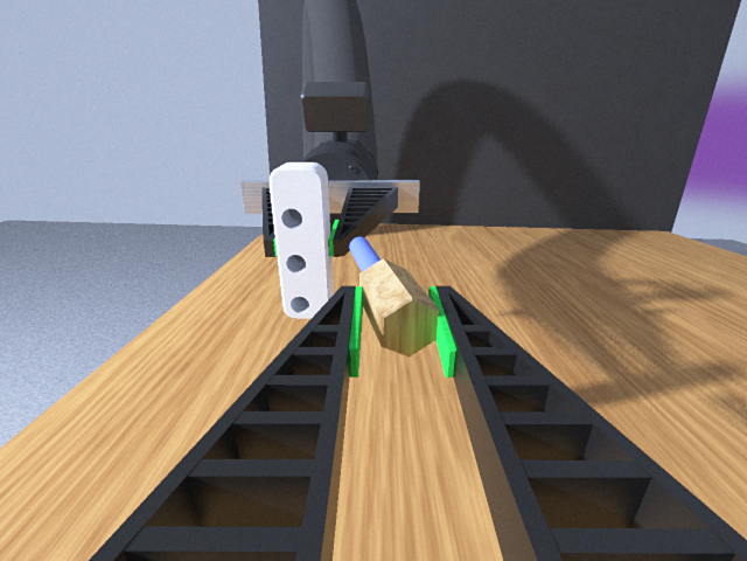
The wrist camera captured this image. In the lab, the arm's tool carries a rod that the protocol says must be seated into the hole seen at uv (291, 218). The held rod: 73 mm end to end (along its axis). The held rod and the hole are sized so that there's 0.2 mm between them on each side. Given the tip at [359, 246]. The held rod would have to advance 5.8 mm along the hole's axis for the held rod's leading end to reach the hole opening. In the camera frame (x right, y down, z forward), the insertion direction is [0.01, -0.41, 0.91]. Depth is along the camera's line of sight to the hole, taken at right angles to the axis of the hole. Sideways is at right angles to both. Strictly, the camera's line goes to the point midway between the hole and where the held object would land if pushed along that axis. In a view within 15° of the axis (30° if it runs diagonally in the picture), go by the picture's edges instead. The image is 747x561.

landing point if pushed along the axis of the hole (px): [360, 242]
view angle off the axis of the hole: 19.2 deg
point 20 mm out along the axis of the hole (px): [281, 231]
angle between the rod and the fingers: 13.6 deg
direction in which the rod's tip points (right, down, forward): [-0.23, -0.39, 0.89]
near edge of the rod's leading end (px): [363, 237]
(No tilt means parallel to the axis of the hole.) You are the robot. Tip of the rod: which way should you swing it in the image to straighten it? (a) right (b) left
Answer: a
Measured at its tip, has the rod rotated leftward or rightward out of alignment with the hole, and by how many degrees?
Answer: Leftward, 12.3°
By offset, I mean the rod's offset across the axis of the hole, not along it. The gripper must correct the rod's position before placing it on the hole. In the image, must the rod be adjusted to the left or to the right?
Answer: To the left
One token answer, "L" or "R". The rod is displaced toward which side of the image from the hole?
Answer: R
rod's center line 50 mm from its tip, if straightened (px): [353, 296]
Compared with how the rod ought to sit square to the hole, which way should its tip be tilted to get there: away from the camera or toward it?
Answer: Toward it
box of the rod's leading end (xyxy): [349, 236, 369, 255]
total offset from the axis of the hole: 32.3 mm
